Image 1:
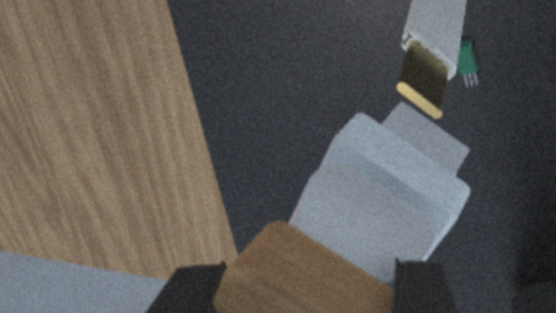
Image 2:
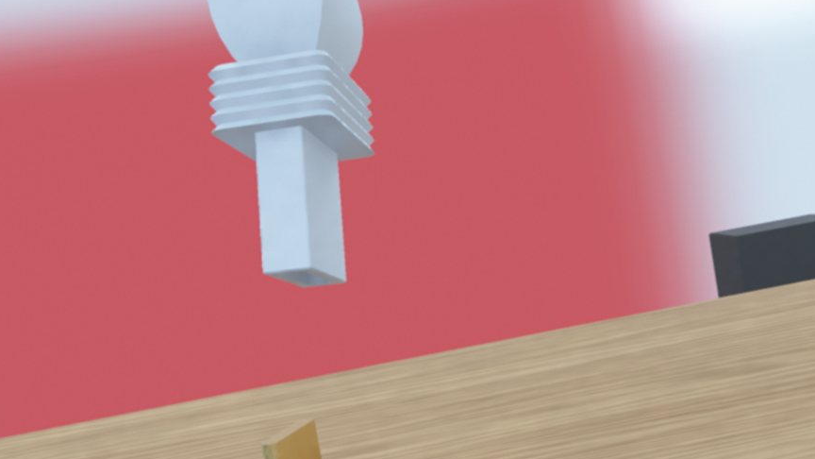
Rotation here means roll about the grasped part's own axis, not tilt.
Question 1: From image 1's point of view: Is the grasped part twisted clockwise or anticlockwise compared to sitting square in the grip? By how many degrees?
Clockwise, 31.5 degrees
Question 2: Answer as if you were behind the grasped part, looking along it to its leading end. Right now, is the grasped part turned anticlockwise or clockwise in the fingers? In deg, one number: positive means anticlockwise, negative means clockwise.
-31.5
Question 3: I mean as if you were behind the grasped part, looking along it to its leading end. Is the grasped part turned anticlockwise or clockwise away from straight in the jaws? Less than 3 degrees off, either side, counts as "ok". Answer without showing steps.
Clockwise
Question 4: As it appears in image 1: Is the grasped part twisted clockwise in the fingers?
Yes
